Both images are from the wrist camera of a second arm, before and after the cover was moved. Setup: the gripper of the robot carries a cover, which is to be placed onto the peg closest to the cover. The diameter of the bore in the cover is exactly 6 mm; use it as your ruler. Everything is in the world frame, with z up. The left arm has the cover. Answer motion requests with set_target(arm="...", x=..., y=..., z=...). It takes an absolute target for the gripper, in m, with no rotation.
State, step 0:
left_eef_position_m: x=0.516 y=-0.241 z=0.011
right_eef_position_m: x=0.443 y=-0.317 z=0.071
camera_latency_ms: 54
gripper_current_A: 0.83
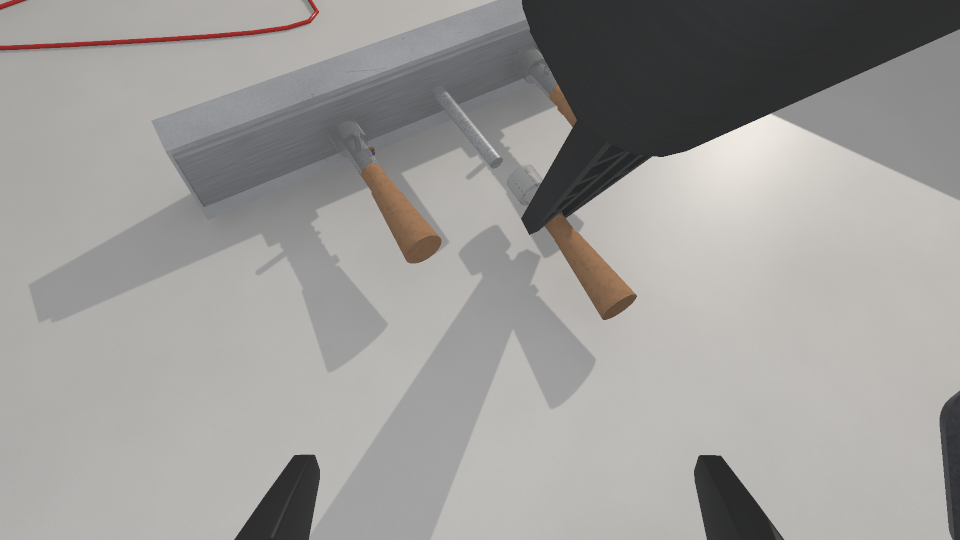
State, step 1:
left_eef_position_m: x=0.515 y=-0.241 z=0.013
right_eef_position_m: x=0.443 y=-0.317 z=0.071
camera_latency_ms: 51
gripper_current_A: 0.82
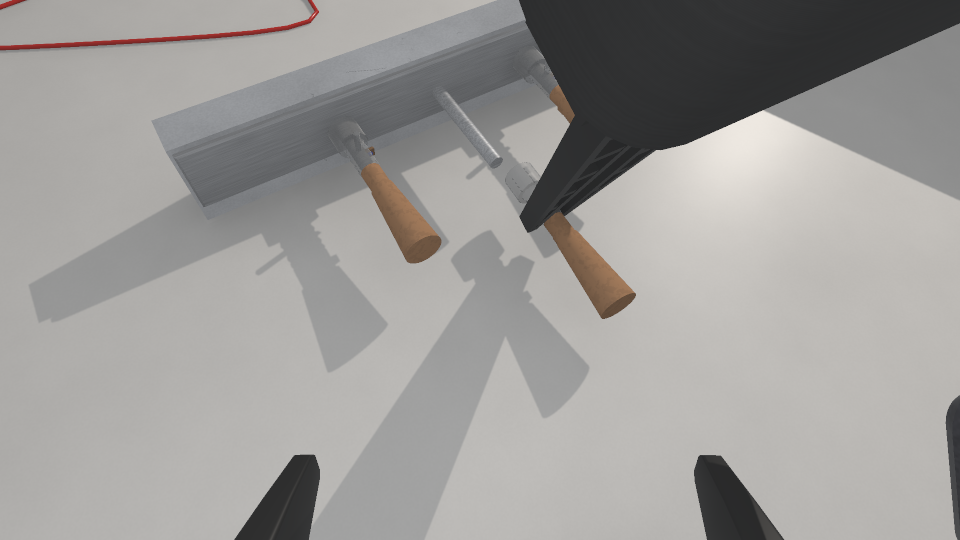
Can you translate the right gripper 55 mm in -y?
set_target(arm="right", x=0.443, y=-0.372, z=0.071)
